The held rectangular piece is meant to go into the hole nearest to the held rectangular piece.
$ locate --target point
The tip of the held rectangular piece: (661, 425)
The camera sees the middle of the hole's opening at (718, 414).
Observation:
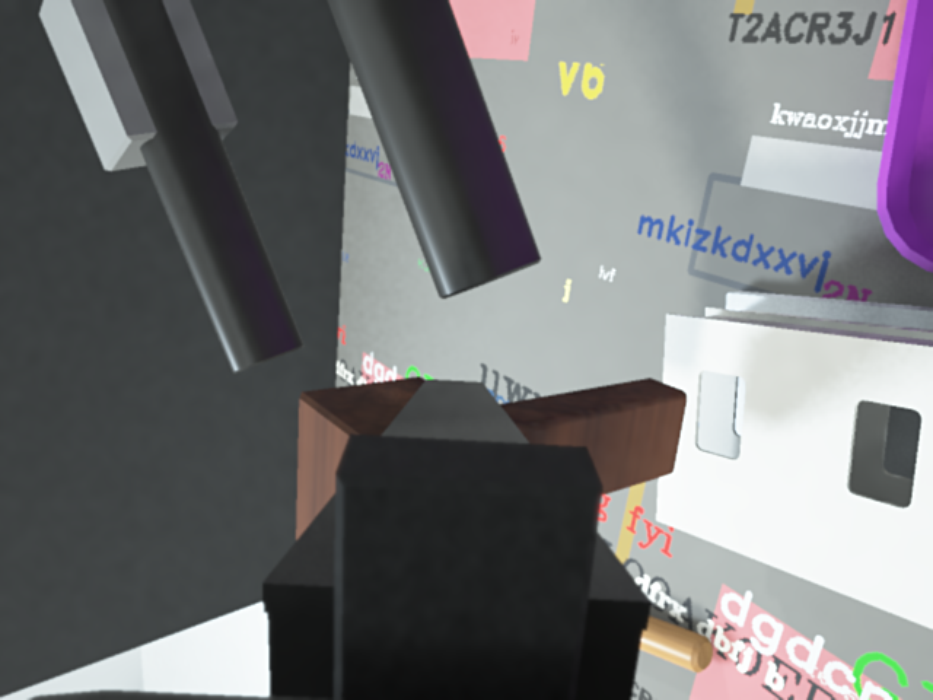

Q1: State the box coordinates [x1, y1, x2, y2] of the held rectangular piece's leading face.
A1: [636, 379, 687, 472]
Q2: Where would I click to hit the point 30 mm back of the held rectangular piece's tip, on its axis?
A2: (588, 443)
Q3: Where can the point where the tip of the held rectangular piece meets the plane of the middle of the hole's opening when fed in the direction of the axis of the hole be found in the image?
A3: (704, 411)
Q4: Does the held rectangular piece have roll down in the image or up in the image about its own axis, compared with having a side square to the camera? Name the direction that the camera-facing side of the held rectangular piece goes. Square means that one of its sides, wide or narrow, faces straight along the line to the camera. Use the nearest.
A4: down
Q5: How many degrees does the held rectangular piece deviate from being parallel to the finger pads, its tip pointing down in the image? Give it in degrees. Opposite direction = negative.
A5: 2.0
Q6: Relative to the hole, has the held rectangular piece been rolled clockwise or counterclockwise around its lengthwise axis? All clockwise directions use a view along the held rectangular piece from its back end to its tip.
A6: clockwise
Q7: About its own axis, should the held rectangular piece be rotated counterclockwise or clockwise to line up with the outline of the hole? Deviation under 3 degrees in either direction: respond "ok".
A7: counterclockwise
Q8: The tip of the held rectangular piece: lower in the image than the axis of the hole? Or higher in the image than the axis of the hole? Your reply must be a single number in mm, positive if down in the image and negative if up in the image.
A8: -2
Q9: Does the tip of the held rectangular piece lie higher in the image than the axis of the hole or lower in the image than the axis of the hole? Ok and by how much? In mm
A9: higher, 2 mm
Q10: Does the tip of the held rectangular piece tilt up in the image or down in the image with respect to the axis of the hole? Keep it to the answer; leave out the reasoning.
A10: down
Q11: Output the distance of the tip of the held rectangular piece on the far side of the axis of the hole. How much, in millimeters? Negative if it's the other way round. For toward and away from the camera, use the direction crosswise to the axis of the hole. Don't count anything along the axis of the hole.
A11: 4
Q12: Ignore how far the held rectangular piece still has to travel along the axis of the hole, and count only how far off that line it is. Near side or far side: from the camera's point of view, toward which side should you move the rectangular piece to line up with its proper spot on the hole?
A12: Near side
